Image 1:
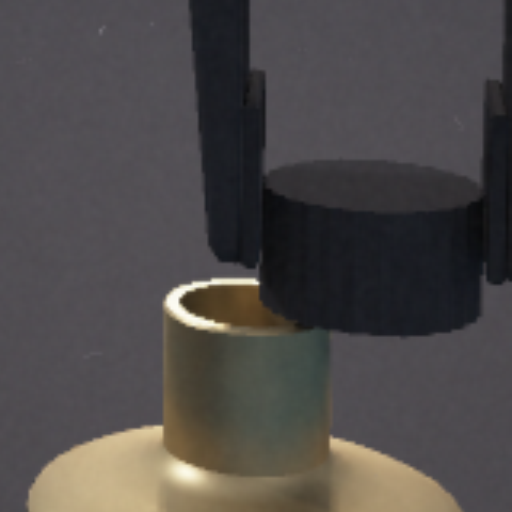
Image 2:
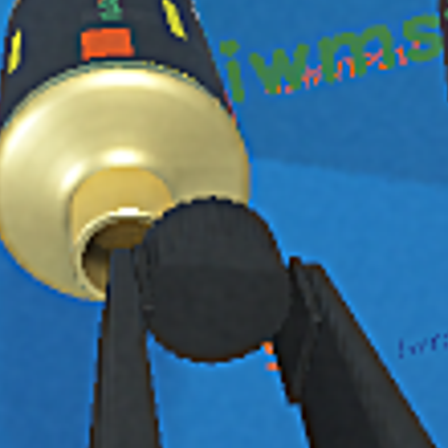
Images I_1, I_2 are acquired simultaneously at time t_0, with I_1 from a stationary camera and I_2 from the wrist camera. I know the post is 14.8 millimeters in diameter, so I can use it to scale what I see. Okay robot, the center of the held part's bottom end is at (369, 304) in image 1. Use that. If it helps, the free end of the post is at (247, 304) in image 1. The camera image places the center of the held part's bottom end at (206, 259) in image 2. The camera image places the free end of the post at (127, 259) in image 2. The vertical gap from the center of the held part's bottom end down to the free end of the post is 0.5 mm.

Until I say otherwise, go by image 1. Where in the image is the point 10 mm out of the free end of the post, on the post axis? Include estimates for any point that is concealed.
(248, 198)

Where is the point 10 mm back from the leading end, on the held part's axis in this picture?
(371, 195)

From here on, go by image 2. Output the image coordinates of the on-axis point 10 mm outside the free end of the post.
(131, 300)

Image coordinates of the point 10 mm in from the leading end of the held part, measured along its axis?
(216, 297)

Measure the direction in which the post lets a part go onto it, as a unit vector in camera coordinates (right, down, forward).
[0.01, -0.30, 0.95]

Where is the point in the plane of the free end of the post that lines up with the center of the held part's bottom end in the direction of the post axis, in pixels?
(206, 258)

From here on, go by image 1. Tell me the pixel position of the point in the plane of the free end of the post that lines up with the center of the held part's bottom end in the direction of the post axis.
(369, 308)

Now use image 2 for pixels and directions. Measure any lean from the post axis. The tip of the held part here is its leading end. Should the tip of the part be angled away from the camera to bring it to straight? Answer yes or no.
no

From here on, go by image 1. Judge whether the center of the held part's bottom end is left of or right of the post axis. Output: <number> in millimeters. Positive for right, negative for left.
11

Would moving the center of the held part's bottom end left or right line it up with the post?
left
